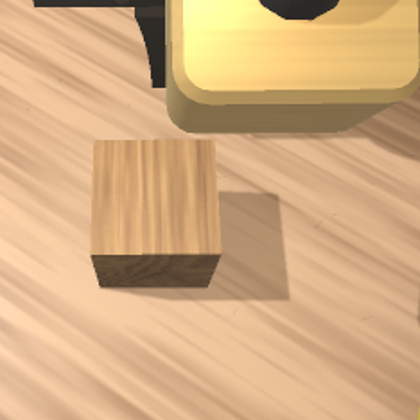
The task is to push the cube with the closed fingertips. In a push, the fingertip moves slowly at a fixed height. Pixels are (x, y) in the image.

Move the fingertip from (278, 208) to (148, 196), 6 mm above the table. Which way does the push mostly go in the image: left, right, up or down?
left

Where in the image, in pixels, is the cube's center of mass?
(154, 218)

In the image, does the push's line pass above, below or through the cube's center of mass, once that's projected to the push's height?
Above it

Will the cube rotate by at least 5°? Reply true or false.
true
